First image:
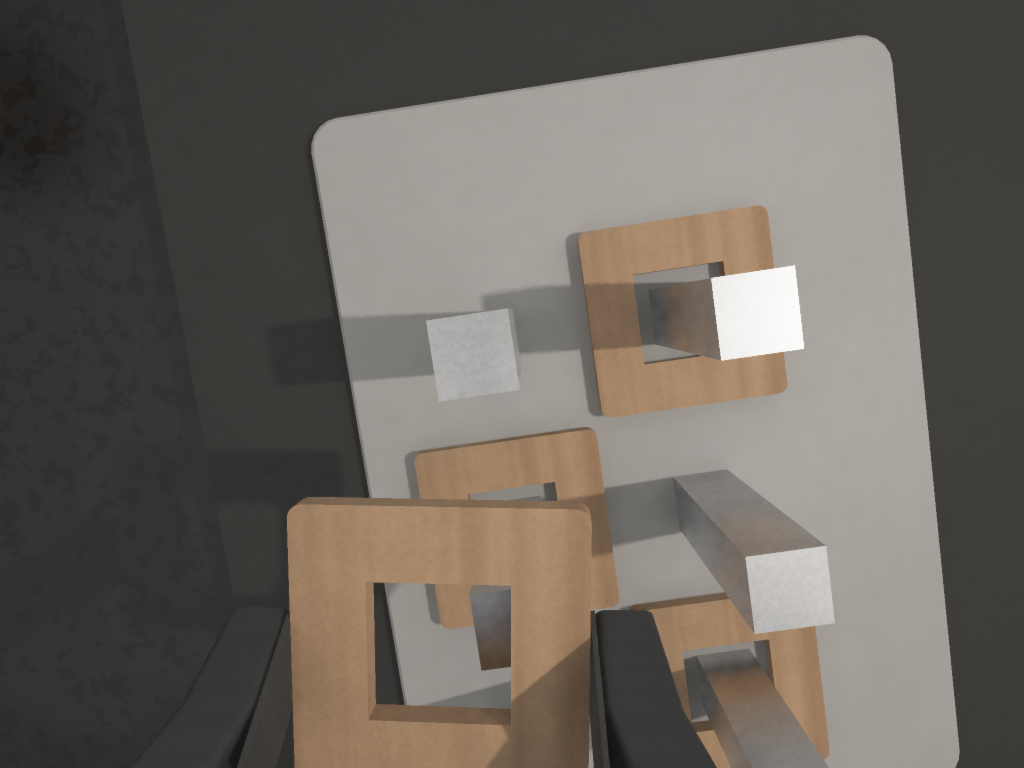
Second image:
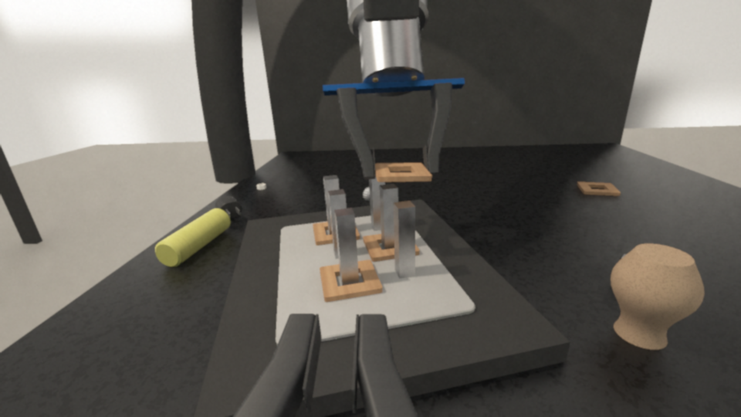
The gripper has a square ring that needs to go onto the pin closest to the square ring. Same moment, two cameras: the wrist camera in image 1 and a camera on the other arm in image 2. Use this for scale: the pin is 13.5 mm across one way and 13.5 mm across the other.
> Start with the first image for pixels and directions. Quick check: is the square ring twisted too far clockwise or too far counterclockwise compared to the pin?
clockwise

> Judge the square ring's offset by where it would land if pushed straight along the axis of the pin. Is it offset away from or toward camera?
Toward

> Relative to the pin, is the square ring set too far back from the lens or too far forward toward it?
Too far forward toward the lens, 1.4 mm.

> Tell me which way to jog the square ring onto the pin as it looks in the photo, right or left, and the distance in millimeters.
Right, 11.1 millimeters

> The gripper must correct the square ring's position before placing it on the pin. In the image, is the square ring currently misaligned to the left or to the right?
To the left

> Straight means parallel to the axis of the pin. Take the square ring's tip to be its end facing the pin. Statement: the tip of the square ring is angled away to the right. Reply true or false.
true
